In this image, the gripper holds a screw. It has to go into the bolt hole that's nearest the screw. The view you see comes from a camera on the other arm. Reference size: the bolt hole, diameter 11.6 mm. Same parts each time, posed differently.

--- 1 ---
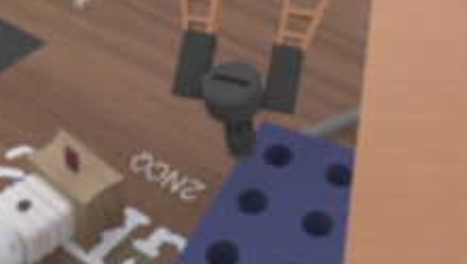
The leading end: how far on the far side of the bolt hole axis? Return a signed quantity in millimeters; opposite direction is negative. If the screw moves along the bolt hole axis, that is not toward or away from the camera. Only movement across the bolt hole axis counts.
0.8
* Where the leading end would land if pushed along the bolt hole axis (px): (238, 199)
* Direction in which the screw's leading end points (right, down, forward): [0.02, 0.81, 0.59]

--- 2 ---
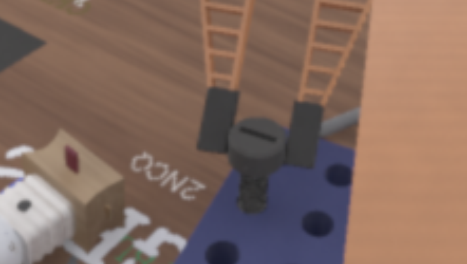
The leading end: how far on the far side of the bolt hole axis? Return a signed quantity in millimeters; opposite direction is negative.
-3.9
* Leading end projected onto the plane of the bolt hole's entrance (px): (251, 210)
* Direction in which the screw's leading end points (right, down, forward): [-0.12, 0.85, 0.51]

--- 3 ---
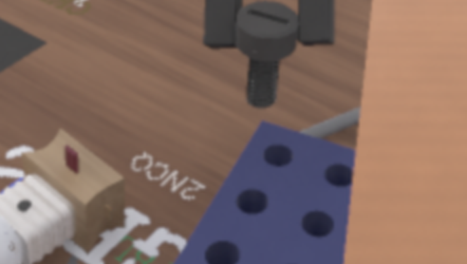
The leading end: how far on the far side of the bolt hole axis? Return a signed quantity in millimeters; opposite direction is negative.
-0.5
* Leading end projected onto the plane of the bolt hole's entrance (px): (251, 202)
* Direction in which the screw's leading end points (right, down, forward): [-0.12, 0.85, 0.51]
